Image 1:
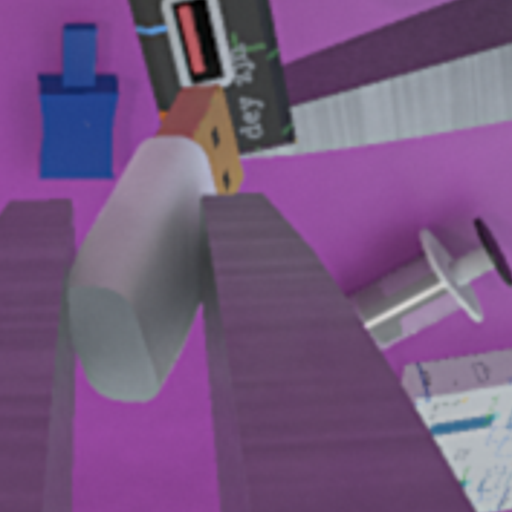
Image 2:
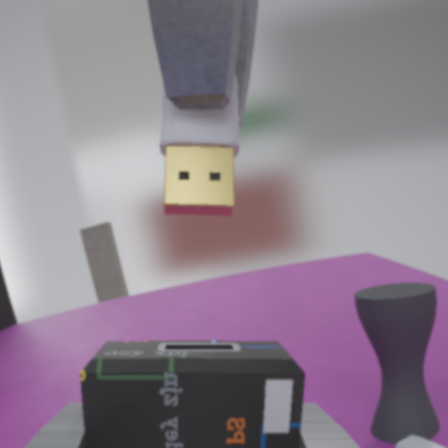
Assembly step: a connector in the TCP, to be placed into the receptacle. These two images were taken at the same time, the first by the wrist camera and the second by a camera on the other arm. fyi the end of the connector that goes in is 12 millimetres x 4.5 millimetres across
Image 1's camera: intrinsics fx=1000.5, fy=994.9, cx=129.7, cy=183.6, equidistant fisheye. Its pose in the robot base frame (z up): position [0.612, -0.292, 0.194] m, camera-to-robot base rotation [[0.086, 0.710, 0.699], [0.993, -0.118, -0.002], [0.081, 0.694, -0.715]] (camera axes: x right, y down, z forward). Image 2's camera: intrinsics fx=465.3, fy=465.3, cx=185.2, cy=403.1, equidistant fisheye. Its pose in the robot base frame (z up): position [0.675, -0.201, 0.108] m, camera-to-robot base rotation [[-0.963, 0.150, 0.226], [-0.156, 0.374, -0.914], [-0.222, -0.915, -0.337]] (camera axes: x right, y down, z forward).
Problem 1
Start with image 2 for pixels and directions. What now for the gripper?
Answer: Tilt the connector's back end 19° toward the viewer, pivoting on its tip. Then slide it straight in.
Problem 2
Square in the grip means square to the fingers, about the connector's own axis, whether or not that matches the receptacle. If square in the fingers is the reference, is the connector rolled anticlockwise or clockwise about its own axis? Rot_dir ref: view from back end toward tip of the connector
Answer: Anticlockwise
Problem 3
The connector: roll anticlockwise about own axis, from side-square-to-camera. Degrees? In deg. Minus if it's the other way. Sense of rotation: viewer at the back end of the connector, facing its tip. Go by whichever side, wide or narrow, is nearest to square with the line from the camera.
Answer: +2
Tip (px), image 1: [214, 132]
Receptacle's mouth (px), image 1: [198, 41]
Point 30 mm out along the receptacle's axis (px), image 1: [219, 157]
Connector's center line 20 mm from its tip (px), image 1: [160, 242]
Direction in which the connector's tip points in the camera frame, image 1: [0.32, -0.56, 0.77]
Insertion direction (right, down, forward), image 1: [-0.01, -0.53, 0.85]
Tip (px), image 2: [198, 210]
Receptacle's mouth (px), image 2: [199, 347]
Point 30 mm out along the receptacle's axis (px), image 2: [199, 178]
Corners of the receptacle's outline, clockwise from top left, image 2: [165, 344], [231, 344], [234, 350], [164, 350]
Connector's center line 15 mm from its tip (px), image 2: [199, 138]
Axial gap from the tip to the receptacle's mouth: 24.3 mm
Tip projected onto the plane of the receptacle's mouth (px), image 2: [198, 347]
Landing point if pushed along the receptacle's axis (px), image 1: [198, 41]
